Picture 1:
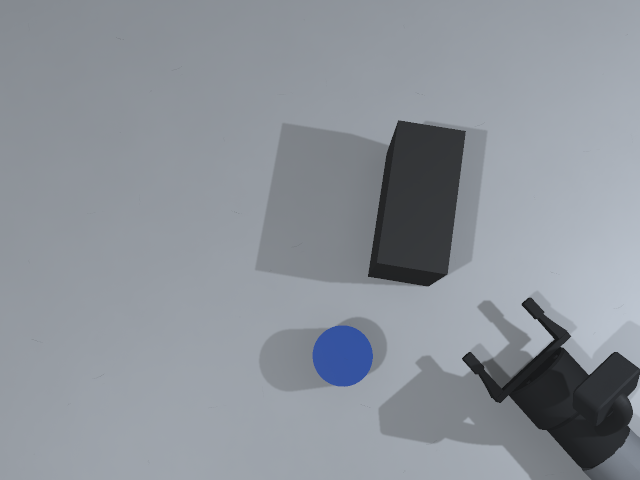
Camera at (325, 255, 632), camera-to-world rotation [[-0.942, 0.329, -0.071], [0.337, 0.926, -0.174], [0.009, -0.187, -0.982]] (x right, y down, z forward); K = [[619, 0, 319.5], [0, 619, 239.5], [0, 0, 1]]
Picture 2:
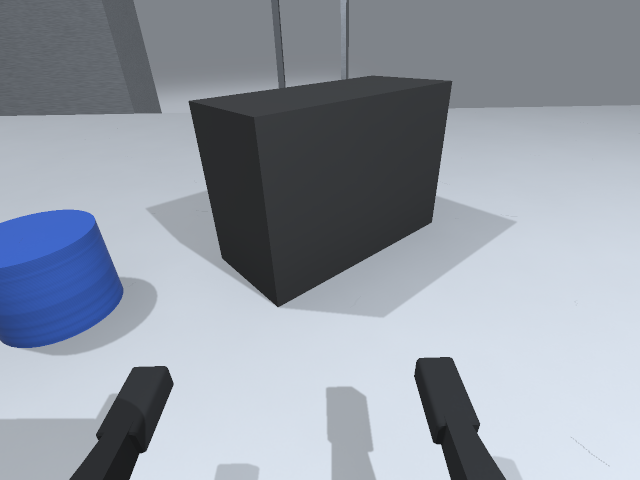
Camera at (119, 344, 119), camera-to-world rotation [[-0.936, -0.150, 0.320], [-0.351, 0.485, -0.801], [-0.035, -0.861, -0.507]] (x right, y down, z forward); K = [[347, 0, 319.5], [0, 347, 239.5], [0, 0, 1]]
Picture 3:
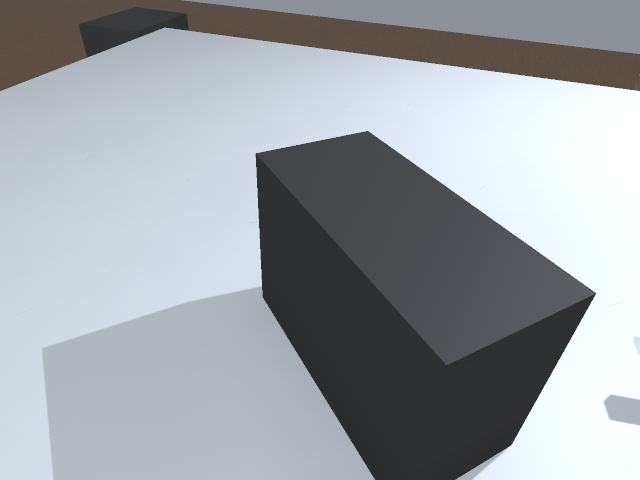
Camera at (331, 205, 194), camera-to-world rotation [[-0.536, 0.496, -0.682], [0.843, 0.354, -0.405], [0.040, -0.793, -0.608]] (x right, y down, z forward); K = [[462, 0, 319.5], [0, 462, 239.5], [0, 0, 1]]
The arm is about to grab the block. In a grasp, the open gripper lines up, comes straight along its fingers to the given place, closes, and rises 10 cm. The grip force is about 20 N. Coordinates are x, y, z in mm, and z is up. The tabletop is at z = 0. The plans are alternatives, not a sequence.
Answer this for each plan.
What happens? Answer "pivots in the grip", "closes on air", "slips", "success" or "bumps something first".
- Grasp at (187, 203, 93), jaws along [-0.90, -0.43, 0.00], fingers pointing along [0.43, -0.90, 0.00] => slips
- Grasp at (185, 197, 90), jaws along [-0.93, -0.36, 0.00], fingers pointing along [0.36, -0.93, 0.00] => bumps something first
